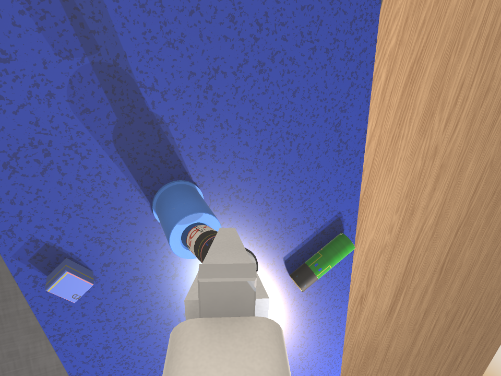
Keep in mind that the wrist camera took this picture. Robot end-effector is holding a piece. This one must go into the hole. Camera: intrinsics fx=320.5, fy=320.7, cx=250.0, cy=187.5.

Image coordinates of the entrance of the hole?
(196, 236)
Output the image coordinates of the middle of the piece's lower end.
(201, 239)
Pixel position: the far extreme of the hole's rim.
(202, 246)
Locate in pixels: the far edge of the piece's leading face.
(208, 251)
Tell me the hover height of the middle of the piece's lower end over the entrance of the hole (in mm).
9.5 mm
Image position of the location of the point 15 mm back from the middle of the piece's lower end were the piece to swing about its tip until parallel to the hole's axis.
(209, 253)
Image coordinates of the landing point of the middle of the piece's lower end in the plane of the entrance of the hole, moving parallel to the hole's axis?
(196, 231)
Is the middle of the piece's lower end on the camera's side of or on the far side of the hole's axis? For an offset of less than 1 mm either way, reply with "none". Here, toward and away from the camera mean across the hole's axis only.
Camera's side
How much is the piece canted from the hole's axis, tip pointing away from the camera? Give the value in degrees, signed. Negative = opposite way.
21
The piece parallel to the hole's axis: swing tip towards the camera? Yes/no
Yes
